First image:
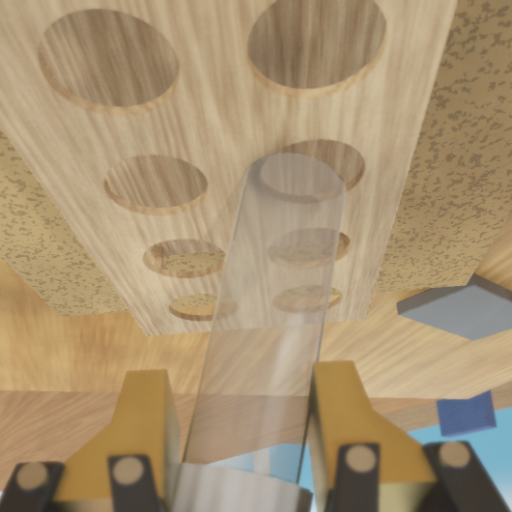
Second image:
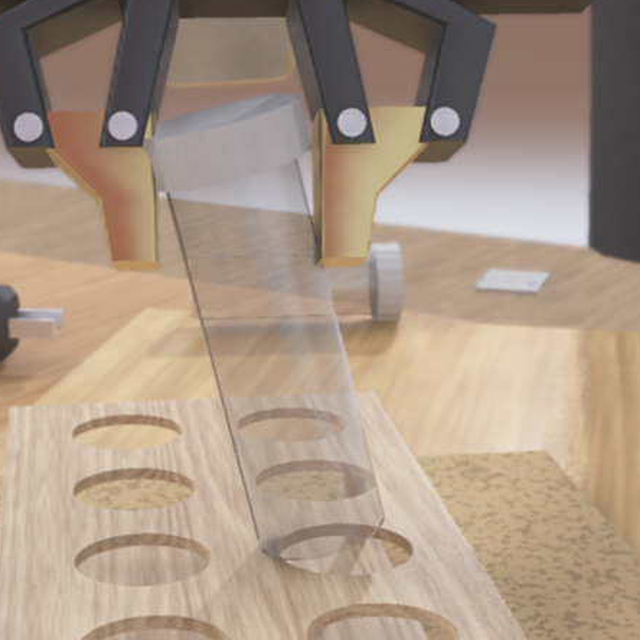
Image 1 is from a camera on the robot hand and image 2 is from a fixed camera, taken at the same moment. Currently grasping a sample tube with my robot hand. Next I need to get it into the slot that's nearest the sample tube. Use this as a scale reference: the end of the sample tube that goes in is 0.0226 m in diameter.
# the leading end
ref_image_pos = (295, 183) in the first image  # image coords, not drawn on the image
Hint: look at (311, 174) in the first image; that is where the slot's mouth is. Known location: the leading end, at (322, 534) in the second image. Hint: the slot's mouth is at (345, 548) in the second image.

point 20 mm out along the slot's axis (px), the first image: (319, 254)
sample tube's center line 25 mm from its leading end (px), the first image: (276, 285)
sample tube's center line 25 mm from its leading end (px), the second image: (288, 399)
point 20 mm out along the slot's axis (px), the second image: (345, 437)
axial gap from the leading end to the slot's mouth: 0.3 cm
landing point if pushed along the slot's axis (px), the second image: (322, 548)
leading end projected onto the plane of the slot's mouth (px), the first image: (294, 173)
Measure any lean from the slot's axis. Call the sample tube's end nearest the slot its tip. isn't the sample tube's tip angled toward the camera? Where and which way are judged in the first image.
no
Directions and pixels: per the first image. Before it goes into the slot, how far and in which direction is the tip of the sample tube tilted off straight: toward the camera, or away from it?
2° away from the camera
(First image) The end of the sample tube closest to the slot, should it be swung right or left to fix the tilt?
It should be swung left.
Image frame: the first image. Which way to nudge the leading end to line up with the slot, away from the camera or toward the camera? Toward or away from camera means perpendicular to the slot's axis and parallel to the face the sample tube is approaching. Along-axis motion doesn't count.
away
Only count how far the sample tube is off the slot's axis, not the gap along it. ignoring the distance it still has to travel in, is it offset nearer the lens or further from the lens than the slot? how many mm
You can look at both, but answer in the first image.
nearer the lens, 1 mm
